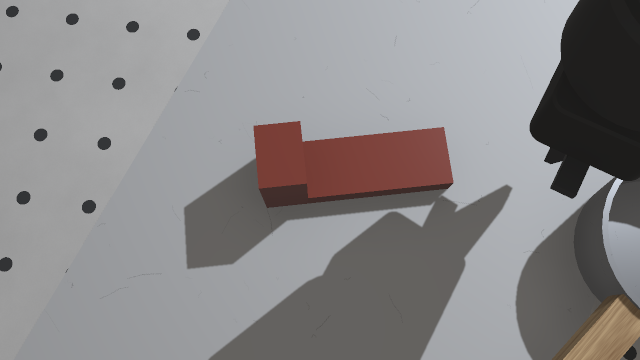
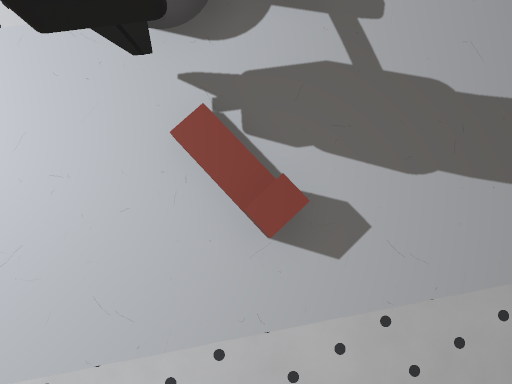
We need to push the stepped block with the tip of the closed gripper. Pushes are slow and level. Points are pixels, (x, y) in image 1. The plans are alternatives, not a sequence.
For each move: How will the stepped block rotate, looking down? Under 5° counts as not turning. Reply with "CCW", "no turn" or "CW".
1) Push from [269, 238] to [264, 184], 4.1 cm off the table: CW
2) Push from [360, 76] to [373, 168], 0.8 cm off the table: CW
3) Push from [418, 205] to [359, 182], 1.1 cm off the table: CCW
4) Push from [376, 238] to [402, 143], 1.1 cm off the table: CCW
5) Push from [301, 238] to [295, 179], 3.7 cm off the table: CW
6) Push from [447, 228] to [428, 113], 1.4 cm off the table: CCW
